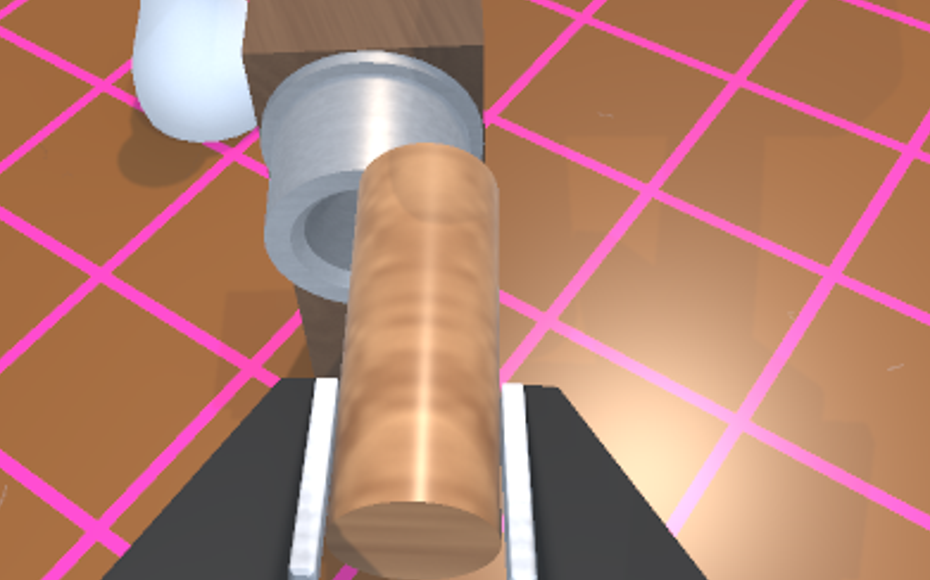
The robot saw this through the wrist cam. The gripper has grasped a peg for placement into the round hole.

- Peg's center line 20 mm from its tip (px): (423, 315)
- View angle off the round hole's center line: 50.0°
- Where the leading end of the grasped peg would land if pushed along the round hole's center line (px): (427, 177)
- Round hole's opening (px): (369, 242)
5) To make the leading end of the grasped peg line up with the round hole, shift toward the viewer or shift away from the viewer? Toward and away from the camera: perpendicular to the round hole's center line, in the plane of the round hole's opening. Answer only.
Away
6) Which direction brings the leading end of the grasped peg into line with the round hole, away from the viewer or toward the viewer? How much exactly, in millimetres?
Away, 13.3 mm
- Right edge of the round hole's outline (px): (435, 243)
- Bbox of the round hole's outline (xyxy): [303, 198, 435, 282]
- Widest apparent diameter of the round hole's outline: 132 px
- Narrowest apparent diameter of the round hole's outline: 84 px
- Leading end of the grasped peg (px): (428, 193)
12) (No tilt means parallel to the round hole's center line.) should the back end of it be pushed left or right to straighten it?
right
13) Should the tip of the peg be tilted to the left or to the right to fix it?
The tip should be tilted to the left.
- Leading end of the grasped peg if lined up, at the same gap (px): (369, 258)
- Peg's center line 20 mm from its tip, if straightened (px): (429, 317)
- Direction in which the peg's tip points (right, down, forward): [0.03, -0.79, 0.61]
